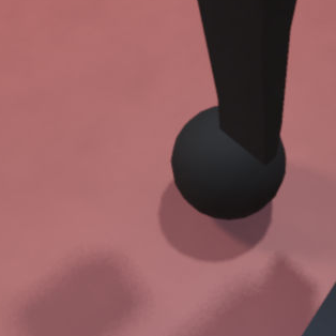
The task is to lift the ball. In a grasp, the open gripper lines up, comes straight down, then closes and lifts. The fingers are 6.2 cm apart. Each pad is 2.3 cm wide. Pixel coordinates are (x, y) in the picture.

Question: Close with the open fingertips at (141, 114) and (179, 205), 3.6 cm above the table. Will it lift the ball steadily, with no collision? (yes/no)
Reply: no
